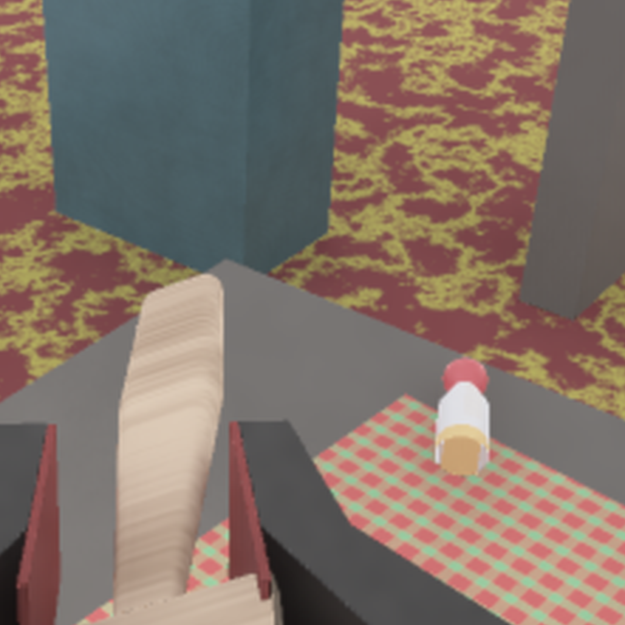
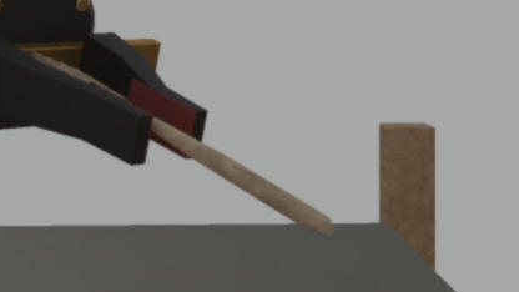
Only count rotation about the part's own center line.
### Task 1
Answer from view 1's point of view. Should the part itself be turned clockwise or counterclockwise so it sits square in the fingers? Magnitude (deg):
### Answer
20° clockwise

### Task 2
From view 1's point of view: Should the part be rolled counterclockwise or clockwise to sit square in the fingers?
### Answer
Clockwise

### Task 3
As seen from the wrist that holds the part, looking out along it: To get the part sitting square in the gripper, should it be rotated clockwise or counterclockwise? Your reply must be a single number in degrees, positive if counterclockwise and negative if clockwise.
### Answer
-20

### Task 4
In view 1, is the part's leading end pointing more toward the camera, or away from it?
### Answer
Away
